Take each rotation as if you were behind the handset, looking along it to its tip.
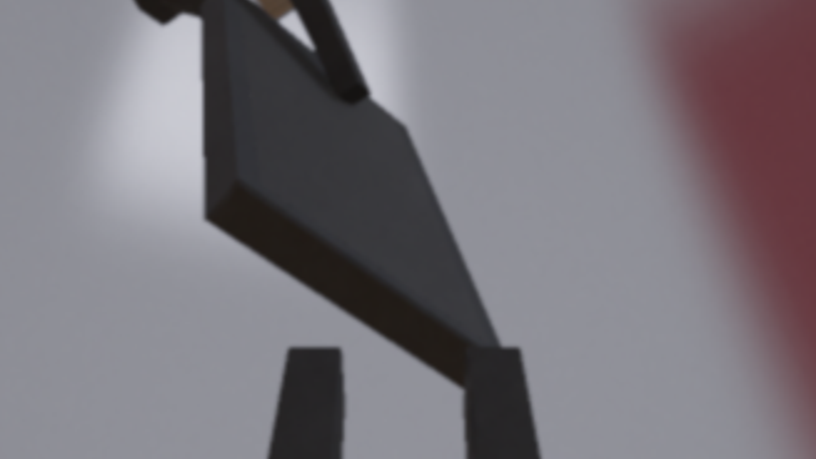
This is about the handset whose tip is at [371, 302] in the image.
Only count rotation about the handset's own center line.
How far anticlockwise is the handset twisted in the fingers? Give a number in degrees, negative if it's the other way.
-18
